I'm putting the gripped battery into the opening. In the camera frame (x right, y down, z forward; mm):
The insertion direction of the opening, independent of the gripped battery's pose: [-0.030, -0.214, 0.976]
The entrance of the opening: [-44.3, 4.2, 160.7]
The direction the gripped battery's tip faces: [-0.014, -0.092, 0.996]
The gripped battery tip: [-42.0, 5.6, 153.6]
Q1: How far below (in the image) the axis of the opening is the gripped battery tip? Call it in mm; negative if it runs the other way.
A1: 0
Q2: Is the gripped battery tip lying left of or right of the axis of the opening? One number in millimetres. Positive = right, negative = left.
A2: 2
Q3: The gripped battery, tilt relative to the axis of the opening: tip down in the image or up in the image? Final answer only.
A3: Down
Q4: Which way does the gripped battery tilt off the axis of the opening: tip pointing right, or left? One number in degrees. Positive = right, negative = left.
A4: 1
